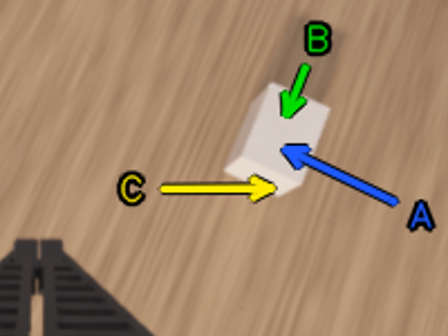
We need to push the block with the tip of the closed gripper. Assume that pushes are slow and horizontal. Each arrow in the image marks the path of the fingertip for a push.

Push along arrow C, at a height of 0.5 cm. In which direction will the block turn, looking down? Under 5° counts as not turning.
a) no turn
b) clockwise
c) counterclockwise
c
